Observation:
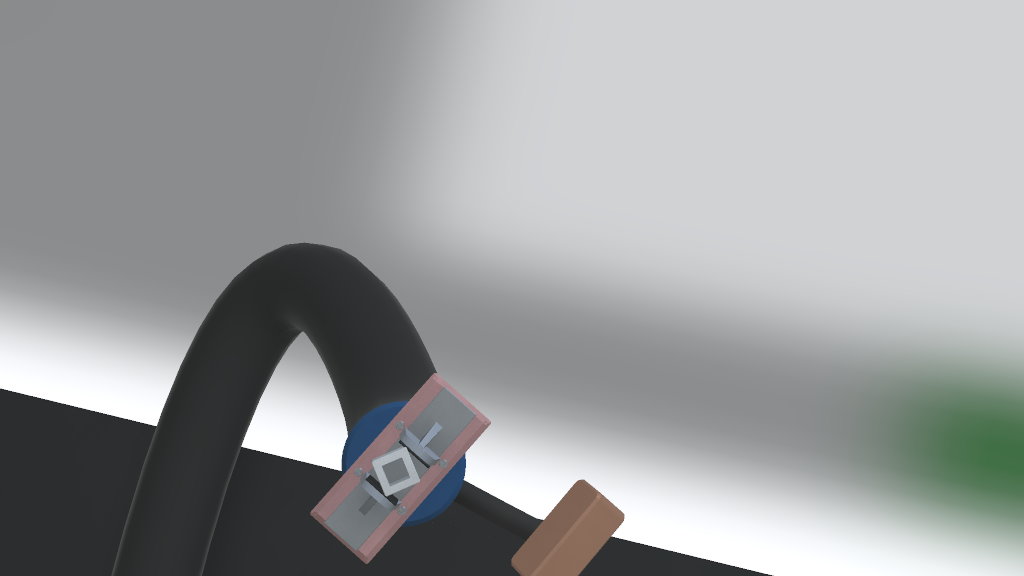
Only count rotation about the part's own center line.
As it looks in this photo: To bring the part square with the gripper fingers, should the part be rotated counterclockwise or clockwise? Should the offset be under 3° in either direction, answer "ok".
counterclockwise
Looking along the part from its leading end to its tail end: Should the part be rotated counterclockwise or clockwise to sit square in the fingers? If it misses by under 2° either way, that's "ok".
counterclockwise
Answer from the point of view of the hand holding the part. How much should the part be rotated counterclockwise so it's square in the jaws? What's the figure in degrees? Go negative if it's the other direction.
-25.7
